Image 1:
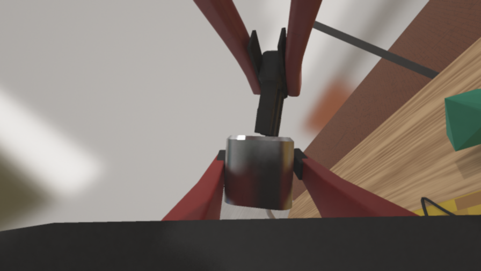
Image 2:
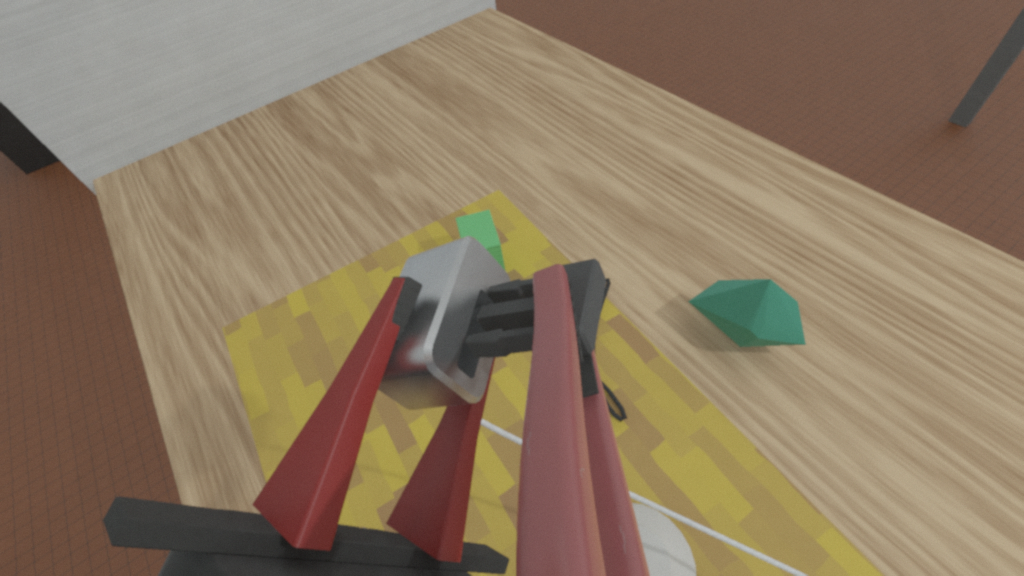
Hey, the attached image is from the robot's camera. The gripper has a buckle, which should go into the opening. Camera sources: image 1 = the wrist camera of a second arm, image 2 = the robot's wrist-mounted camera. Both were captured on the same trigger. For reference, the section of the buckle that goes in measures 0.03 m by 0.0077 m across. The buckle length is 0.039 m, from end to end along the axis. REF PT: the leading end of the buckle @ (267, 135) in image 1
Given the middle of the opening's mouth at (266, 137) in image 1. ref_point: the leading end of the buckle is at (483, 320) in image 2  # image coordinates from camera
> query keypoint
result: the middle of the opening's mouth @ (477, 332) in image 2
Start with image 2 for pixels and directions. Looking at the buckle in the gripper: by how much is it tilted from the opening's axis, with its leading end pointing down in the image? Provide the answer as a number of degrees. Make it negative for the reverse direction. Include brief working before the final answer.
Leading end at (483, 320)
30 mm back along its center line: (566, 307)
If it were straight, that would be at (561, 302)
The difference has a component of 6.0 px down in the image
At about 3.31 px/mm, that's 6.0 / 3.31 = 1.8 mm
Its tail end leans asin(1.8 / 30) = 3° that way, so its leading end points up in the image
=> -3
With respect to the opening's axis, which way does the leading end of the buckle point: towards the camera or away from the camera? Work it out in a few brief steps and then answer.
If it were straight, the buckle would be seen about 53° from end-on
It's seen about 59° from end-on
Its tail end leans 59 - 53 = 6° away from the camera, so its leading end points towards the camera
=> towards
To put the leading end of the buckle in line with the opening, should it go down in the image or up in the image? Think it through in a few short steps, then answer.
Leading end at (483, 320), opening at (477, 332)
Gap along the axis ≈ 1.1 mm
Pushed straight in, it lands at (480, 321)
Its miss has a component of 10.1 px up in the image
Scale that way ≈ 3.02 px/mm
Offset = 10.1 / 3.02 = 3.3 mm
=> down
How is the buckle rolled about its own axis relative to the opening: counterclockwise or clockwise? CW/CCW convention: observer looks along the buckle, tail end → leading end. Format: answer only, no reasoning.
clockwise
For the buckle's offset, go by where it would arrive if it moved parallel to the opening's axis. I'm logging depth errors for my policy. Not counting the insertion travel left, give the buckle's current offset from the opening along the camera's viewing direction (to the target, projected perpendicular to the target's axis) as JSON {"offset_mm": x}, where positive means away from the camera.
{"offset_mm": 3.2}
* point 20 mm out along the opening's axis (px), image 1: (268, 99)
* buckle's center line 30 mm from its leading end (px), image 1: (275, 82)
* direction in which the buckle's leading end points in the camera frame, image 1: [-0.16, 0.99, -0.03]
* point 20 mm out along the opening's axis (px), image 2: (527, 321)
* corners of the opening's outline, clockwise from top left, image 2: (480, 287), (494, 302), (473, 380), (456, 366)
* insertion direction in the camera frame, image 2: [-0.81, 0.22, 0.54]
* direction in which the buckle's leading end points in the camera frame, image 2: [-0.88, 0.16, 0.45]
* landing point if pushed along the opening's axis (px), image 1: (267, 137)
